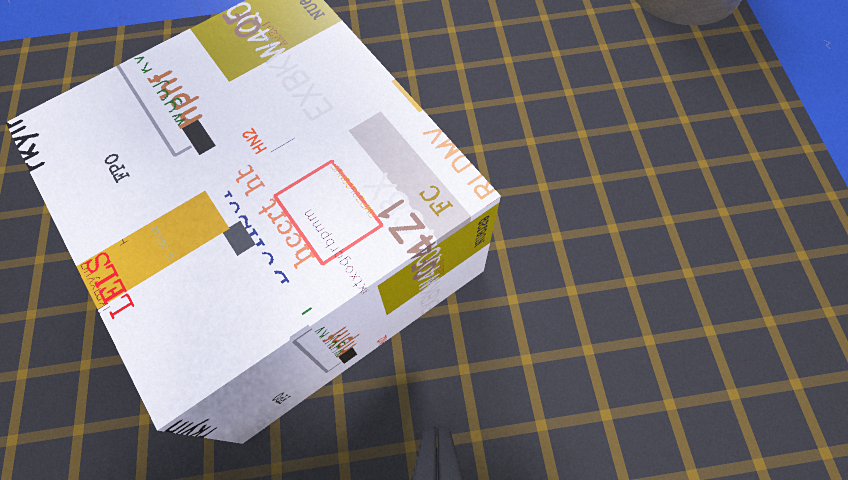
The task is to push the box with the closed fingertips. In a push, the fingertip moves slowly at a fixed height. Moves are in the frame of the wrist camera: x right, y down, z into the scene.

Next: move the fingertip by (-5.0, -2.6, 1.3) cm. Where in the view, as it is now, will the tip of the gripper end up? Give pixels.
(265, 328)

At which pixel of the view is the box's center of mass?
(271, 205)

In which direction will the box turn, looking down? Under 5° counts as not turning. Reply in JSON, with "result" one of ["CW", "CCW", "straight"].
{"result": "CW"}
